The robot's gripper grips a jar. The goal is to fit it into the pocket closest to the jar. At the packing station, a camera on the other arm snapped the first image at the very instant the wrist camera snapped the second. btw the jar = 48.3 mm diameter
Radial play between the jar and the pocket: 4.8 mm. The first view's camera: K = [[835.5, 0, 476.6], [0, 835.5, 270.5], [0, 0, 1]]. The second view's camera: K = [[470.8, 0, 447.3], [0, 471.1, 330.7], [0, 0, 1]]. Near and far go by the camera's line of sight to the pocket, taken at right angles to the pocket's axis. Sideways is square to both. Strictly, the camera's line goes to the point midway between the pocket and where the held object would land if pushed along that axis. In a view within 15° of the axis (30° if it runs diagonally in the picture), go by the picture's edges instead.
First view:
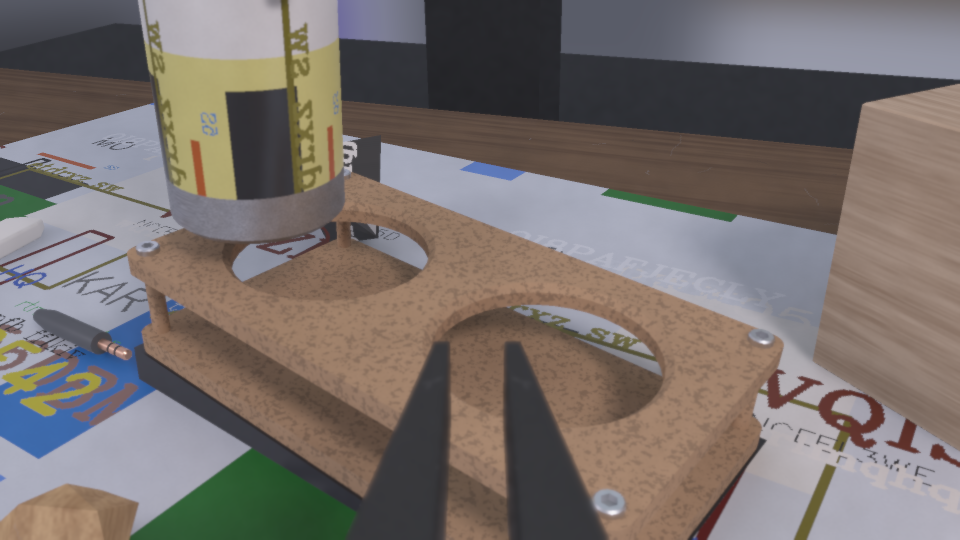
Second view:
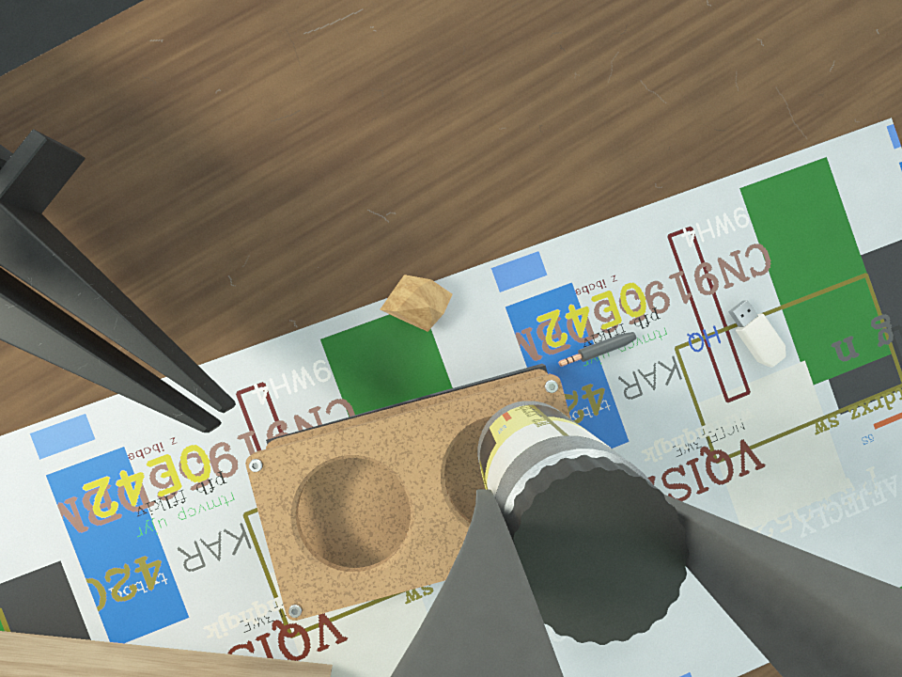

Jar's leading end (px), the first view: [260, 208]
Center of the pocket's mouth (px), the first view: [330, 245]
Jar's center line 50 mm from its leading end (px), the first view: [243, 32]
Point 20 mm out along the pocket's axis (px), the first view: [327, 183]
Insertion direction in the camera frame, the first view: [-0.04, 0.87, 0.49]
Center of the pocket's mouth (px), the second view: [501, 476]
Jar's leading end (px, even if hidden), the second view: [527, 450]
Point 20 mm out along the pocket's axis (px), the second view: [507, 490]
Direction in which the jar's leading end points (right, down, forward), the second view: [-0.01, -0.01, 1.00]
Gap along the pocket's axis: 11.9 mm
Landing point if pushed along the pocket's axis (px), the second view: [523, 444]
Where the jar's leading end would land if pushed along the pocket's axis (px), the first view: [263, 244]
